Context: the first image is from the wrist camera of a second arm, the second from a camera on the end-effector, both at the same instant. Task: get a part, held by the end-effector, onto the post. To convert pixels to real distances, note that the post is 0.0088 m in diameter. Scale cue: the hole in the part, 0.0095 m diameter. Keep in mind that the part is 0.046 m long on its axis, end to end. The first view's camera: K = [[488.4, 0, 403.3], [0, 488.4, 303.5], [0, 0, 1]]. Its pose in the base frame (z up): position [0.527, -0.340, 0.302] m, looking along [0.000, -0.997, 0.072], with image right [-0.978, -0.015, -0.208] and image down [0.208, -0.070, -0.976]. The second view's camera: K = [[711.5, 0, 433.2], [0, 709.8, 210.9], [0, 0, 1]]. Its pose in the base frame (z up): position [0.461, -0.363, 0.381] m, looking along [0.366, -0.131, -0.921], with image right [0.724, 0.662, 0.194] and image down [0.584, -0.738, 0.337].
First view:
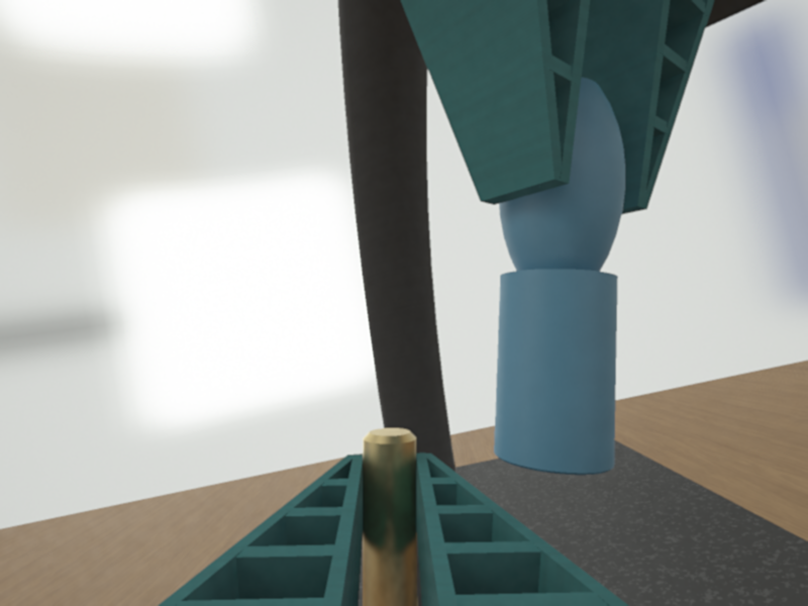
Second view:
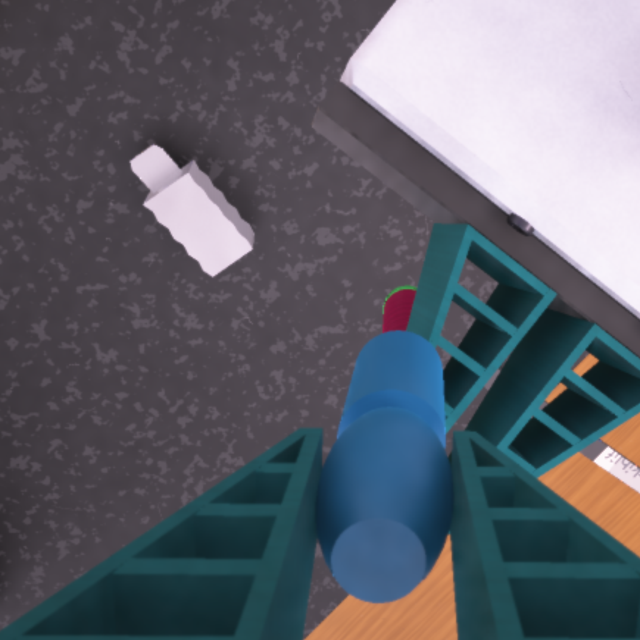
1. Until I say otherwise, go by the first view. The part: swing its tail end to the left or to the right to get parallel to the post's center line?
left
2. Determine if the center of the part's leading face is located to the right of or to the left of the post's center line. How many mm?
right, 22.5 mm
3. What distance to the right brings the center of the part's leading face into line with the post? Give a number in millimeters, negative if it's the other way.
-22.5
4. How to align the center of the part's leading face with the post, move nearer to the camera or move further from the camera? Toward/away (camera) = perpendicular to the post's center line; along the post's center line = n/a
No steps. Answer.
further
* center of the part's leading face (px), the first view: (552, 459)
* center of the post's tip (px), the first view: (389, 431)
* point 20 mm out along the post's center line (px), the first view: (389, 310)
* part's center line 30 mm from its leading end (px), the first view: (558, 216)
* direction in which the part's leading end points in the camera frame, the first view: [-0.05, 1.00, -0.07]
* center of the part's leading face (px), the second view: (398, 371)
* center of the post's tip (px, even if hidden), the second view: (412, 530)
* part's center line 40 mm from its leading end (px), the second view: (382, 525)
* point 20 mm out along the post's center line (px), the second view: (414, 622)
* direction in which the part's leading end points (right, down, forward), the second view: [-0.01, -0.17, 0.98]
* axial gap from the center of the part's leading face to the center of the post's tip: 0.5 mm
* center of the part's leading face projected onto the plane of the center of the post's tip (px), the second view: (398, 370)
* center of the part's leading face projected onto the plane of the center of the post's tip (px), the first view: (552, 463)
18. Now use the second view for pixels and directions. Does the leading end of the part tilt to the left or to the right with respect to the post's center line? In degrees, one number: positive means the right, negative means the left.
2
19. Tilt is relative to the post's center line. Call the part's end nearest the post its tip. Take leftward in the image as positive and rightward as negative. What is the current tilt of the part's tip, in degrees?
-2°
